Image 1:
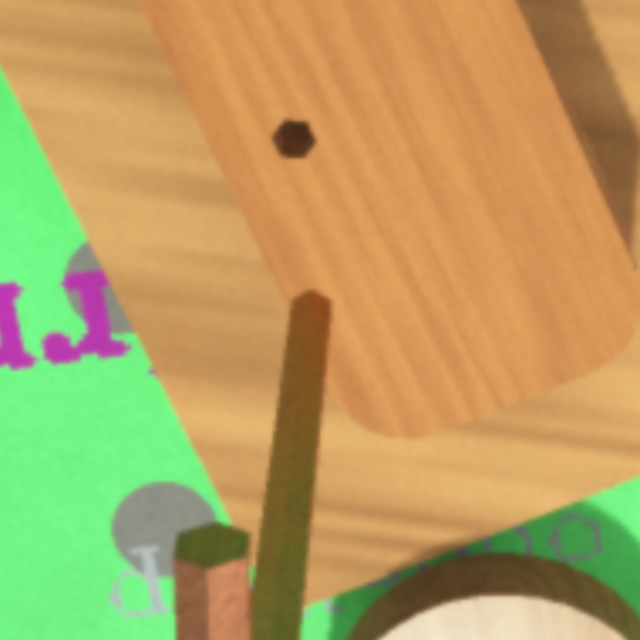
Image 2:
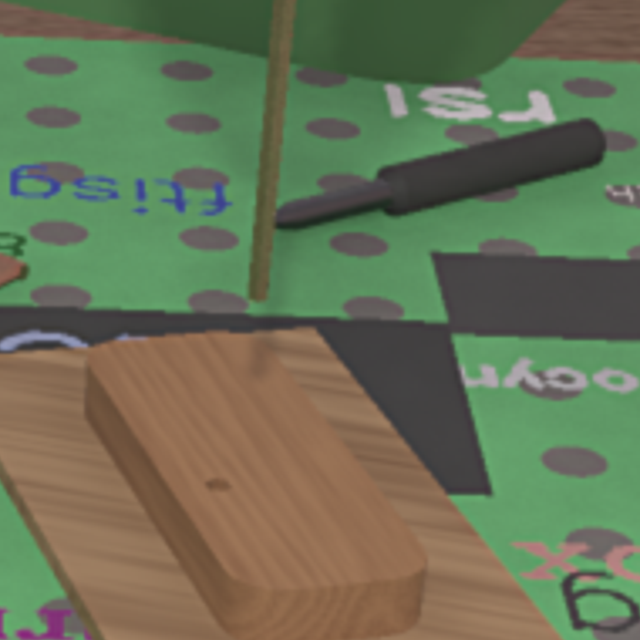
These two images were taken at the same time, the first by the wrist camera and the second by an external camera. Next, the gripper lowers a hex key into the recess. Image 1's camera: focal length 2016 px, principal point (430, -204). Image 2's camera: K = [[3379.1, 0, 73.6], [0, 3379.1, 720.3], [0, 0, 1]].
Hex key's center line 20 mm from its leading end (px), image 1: (296, 439)
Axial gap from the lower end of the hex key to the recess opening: 33.4 mm
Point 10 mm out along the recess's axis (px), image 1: (286, 180)

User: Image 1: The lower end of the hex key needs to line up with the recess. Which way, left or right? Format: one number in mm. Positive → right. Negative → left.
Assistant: -3.7
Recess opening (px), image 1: (293, 139)
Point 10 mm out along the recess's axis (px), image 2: (222, 428)
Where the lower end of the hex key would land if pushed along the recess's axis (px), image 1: (331, 148)
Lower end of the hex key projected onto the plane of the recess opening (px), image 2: (240, 489)
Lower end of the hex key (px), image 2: (257, 298)
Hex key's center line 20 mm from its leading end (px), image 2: (268, 177)
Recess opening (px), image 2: (218, 484)
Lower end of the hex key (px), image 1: (311, 308)
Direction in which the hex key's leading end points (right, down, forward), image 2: [-0.06, 0.85, 0.53]

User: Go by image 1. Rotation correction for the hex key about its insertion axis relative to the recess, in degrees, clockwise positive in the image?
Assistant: -24

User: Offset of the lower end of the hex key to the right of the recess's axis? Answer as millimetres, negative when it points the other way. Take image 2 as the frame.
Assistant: 3.6

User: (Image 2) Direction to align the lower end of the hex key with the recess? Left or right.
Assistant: Left
